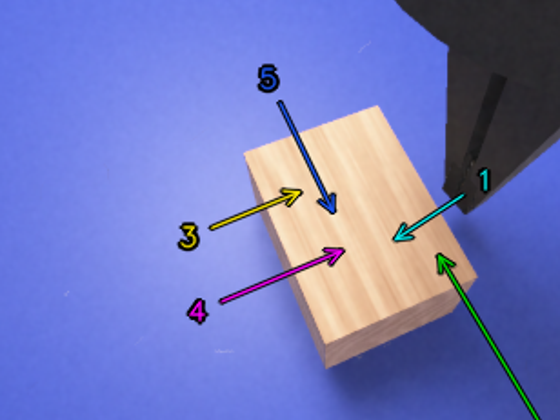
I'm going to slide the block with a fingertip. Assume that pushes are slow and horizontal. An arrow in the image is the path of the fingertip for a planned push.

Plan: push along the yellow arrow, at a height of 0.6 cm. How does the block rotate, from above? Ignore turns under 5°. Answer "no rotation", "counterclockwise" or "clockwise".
clockwise
